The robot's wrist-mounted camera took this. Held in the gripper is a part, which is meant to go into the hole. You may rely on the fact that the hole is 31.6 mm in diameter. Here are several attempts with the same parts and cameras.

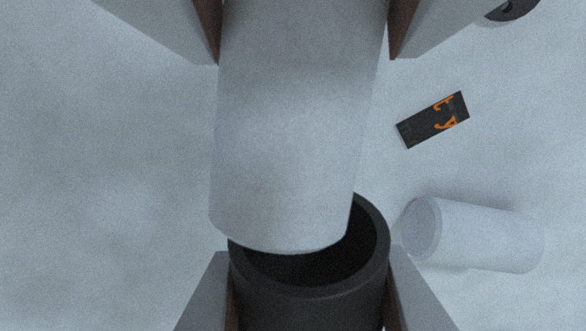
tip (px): (276, 224)
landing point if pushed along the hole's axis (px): (277, 240)

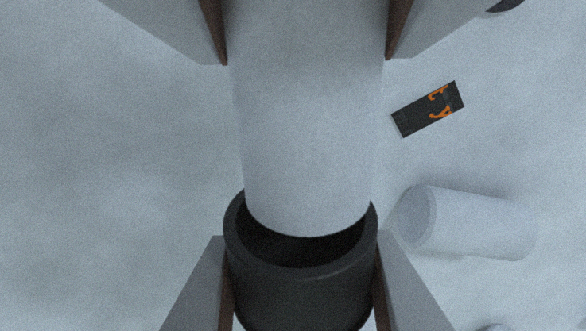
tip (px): (307, 199)
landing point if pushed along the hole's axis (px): (308, 204)

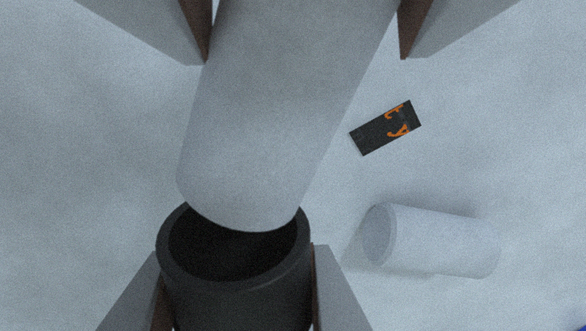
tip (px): (237, 191)
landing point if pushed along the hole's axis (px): (240, 215)

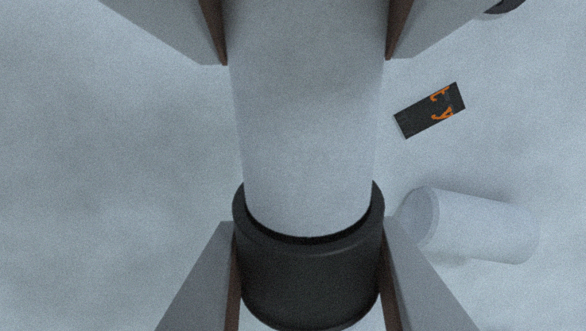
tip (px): (307, 199)
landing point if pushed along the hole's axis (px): (307, 199)

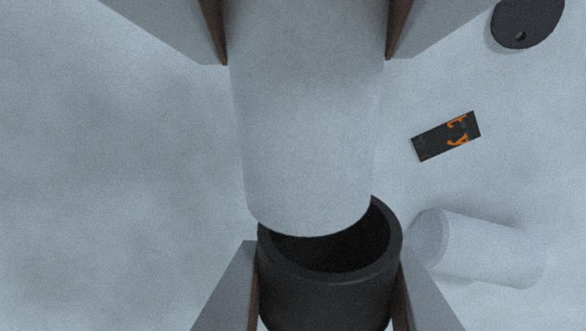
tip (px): (307, 199)
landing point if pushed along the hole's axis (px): (306, 226)

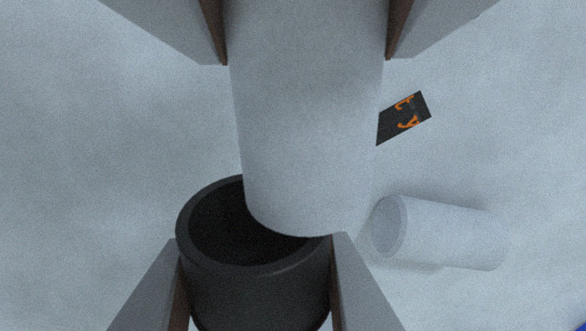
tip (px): (307, 199)
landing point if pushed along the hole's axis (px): (308, 205)

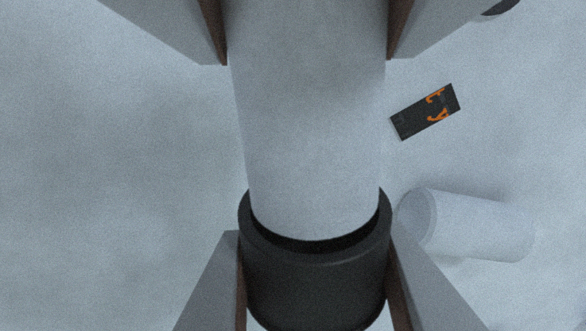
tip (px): (314, 203)
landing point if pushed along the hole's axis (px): (314, 206)

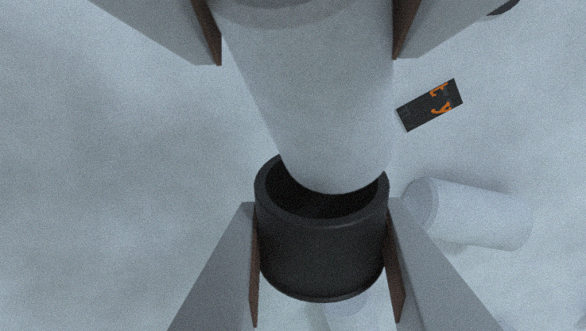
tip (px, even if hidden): (337, 146)
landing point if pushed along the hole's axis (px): (336, 172)
